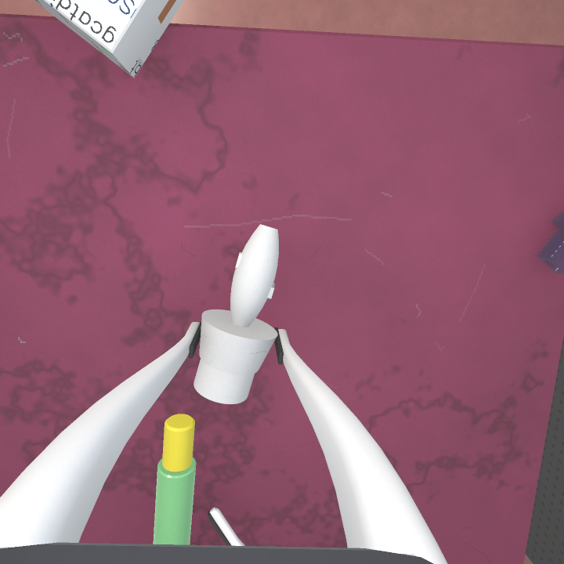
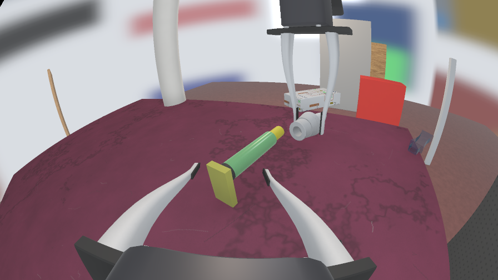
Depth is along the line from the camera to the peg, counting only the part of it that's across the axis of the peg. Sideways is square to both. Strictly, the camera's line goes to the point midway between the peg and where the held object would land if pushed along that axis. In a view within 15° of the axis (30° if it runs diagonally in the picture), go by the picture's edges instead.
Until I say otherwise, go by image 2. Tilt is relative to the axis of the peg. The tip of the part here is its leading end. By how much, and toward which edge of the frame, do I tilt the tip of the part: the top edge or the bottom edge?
8.3° toward the bottom edge
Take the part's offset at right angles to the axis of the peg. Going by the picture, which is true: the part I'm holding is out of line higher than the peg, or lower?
lower
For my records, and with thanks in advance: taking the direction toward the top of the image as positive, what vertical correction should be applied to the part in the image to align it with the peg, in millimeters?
+13.4 mm
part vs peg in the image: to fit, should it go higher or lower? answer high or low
high
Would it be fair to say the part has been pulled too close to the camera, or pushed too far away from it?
pulled
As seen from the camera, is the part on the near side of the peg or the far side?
near
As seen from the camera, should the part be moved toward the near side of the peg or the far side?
far
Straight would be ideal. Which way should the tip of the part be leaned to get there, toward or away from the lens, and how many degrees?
Toward the lens, 6.6°
